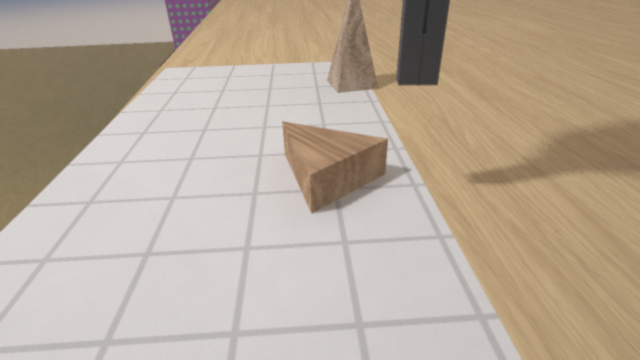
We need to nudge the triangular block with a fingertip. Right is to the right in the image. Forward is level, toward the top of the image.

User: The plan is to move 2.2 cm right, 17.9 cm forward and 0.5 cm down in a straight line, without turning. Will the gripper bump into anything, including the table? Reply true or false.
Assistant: false
